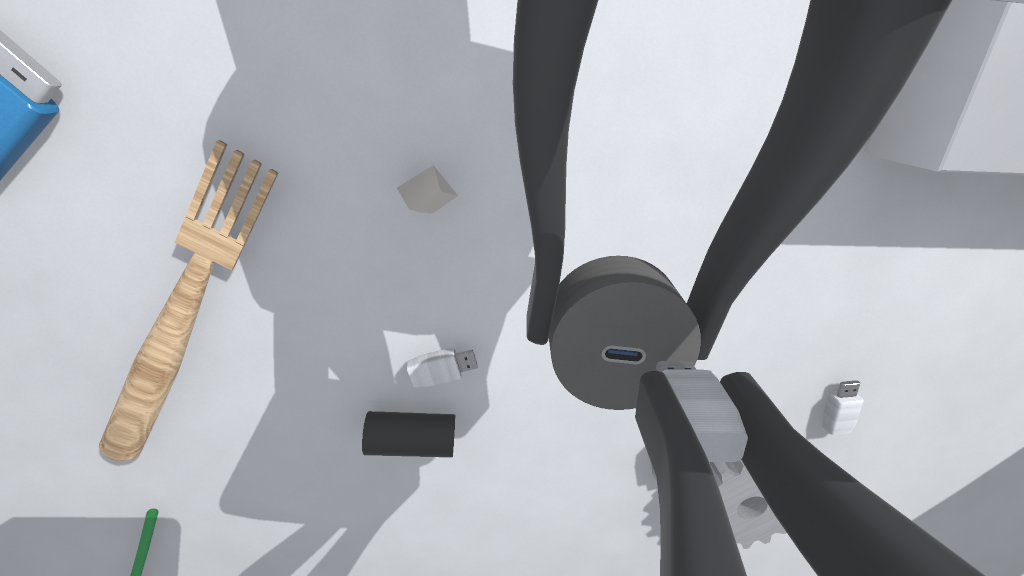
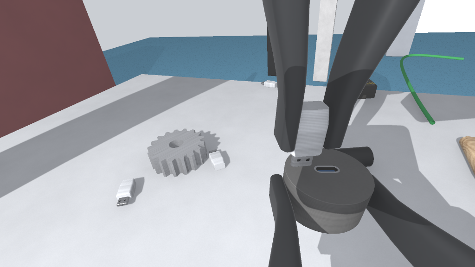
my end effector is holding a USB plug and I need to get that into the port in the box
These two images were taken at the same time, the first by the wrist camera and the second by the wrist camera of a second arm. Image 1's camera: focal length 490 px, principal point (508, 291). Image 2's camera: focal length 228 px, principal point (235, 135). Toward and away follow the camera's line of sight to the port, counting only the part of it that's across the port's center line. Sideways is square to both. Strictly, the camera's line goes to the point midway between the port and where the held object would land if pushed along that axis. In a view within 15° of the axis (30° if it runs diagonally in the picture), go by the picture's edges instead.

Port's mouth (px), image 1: (623, 355)
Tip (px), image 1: (674, 365)
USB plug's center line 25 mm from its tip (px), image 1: (716, 445)
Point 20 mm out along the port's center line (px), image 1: (645, 412)
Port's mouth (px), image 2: (326, 169)
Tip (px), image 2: (300, 164)
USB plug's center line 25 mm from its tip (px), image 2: (312, 106)
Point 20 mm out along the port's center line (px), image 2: (338, 126)
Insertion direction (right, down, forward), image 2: [0.00, 0.84, 0.54]
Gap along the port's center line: 3 mm
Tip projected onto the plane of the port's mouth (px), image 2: (299, 169)
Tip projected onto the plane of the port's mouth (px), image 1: (671, 359)
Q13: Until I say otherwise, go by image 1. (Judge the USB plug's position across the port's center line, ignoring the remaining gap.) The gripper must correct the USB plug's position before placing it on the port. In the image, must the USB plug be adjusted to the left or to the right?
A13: To the left
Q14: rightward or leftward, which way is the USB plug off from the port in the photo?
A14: rightward
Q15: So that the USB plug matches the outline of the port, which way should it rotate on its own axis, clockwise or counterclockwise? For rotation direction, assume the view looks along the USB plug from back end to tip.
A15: Clockwise
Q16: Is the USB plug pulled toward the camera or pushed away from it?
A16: pushed
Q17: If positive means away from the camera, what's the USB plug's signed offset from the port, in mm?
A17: +6 mm
